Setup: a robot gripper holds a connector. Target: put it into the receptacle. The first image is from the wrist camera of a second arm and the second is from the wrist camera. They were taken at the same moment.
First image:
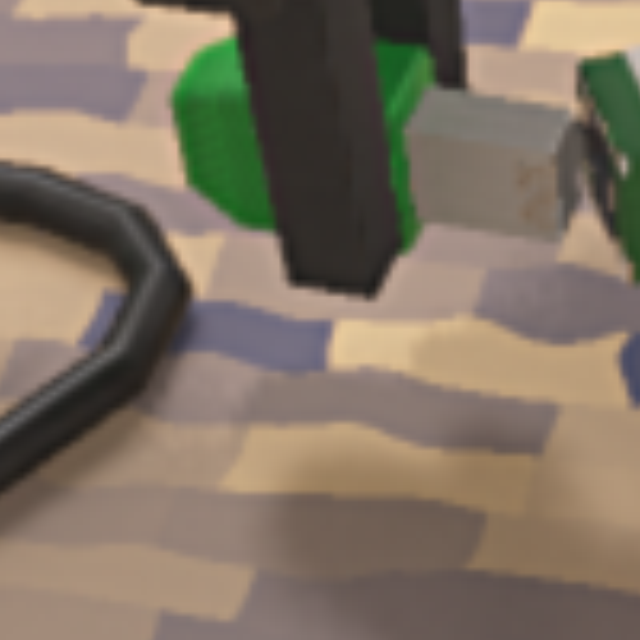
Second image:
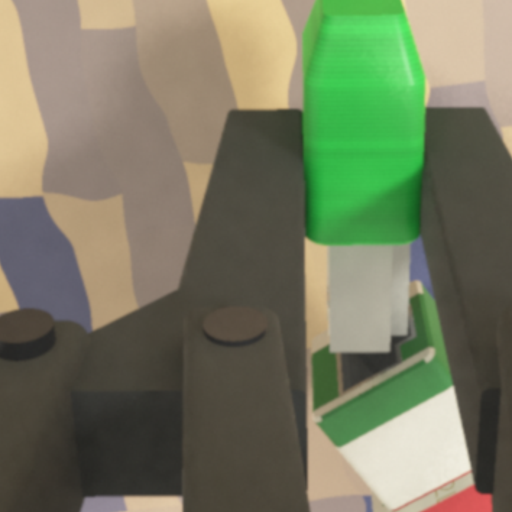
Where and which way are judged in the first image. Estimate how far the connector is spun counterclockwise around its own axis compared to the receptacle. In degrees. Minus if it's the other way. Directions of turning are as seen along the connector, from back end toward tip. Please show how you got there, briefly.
Across its tip, its midline runs from [563, 130] to [572, 221]
Matched to the receptacle, that would run from [563, 130] to [572, 221]
So it's rolled about 0°
So: 0
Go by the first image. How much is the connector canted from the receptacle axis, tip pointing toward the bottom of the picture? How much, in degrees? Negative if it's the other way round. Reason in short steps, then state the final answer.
Tip at [568, 176]
30 mm back along its center line: [274, 130]
If it were straight, that would be at [260, 248]
The difference has a component of 114.1 px toward the top of the picture
At about 10.49 px/mm, that's 114.1 / 10.49 = 10.9 mm
Its back end leans asin(10.9 / 30) = 21° that way, so its tip points toward the bottom of the picture
So: +21
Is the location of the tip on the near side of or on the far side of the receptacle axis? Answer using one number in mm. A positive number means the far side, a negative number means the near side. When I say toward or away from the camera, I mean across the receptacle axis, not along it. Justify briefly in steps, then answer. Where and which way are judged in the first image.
The first image: tip at [568, 176], receptacle at [601, 174]
The second image: tip at [357, 324], receptacle at [366, 346]
Let g be the gap along the axis, d the offset away from the first image's camera, and s the offset downward in the first image
s ≈ -0.5 mm
In the first image it looks 3.1 mm out along the axis: 0.98 g + 0.19 d = 3.1
In the second image it looks 0.6 mm across the axis (right is positive): 0.91 d - 0.42 s = 0.6
Solving: g = 3.1 mm, d = 0.4 mm
So: +0.4
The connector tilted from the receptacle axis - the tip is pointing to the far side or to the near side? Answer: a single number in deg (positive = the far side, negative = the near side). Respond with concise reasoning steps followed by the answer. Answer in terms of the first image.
If it were straight, the connector would be seen about 80° from end-on
It's seen about 106° from end-on
Its back end leans 106 - 80 = 26° to the far side, so its tip points to the near side
So: -26
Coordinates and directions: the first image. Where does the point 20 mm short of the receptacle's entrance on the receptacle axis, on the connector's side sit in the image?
[397, 221]
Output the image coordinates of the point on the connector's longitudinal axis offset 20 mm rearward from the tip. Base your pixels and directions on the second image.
[359, 166]
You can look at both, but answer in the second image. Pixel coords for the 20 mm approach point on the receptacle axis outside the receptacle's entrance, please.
[267, 220]
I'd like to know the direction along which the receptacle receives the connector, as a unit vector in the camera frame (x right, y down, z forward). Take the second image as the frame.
[0.57, 0.74, 0.35]
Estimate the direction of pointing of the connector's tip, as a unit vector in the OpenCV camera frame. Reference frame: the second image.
[0.01, 0.91, 0.41]
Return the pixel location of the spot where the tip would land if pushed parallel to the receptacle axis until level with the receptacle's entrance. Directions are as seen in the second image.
[371, 343]
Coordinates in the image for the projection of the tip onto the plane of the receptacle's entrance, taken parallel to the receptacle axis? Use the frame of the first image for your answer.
[599, 169]
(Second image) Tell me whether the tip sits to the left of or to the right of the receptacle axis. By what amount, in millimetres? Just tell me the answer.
0.6 mm right
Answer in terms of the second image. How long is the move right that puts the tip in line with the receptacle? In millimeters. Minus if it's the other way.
-0.6
